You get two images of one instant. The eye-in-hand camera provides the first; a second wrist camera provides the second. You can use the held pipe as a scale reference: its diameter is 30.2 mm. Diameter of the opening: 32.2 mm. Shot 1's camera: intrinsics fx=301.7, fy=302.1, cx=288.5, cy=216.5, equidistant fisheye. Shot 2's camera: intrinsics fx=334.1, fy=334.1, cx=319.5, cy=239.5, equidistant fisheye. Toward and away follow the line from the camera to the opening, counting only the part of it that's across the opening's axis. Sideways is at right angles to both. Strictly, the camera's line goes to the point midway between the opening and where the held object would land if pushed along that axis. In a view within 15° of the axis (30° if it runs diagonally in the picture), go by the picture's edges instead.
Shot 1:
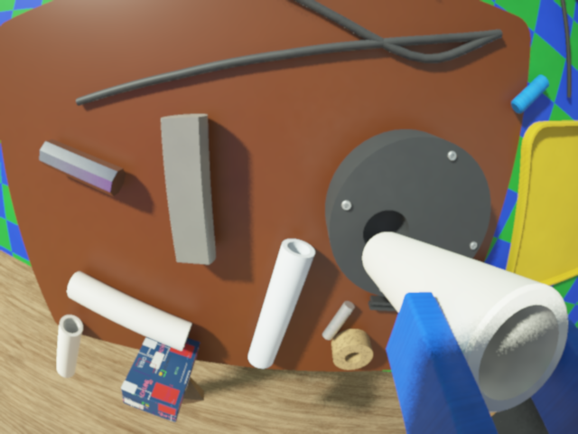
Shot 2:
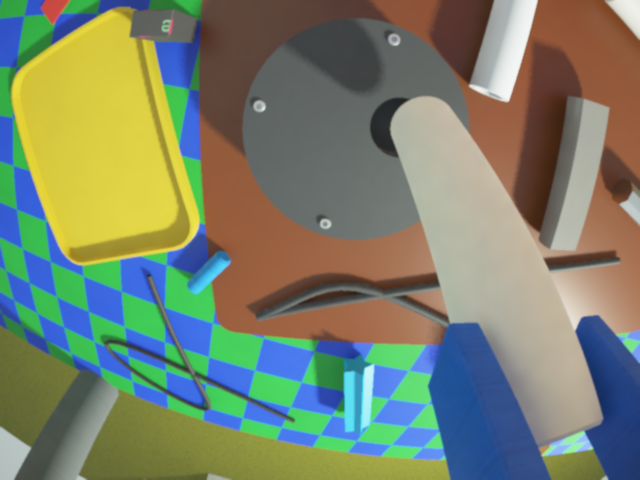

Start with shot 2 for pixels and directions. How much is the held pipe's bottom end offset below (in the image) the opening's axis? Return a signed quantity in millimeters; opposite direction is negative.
-4.0
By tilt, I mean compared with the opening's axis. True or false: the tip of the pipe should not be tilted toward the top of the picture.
True
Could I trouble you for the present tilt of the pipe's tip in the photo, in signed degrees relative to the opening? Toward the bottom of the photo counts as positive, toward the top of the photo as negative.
-22.1°
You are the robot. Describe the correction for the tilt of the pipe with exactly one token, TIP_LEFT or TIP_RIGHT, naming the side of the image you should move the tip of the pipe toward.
TIP_RIGHT
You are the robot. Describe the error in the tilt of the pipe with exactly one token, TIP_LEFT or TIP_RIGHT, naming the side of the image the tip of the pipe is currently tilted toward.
TIP_LEFT
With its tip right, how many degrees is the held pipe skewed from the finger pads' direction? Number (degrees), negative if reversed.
-3.8
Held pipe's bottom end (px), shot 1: (387, 257)
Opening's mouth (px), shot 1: (386, 232)
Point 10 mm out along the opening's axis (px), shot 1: (390, 239)
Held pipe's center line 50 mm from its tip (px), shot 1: (413, 275)
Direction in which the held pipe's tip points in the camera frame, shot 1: [0.09, -0.03, 1.00]
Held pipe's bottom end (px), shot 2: (423, 126)
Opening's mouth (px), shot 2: (400, 127)
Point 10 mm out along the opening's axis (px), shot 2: (404, 130)
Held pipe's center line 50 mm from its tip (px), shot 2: (460, 200)
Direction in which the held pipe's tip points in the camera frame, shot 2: [-0.02, -0.74, 0.67]
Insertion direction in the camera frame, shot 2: [0.04, -0.44, 0.90]
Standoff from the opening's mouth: 25.1 mm
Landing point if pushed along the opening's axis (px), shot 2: (411, 120)
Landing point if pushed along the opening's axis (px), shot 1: (377, 237)
